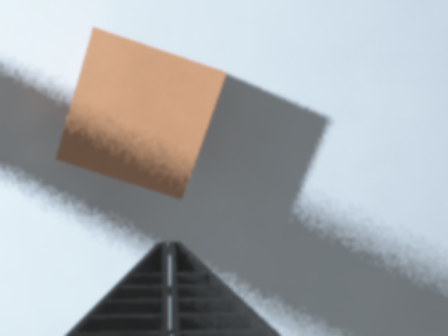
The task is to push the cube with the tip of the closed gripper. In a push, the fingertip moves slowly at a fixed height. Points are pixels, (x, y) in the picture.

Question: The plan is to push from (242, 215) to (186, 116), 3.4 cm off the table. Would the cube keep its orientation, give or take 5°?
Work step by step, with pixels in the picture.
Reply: In the picture, it goes mostly up.
The center of mass is at (141, 109).
The push's line passes right of the center of mass.
Pushing up, right of the center of mass, turns it counterclockwise.
Answer: No
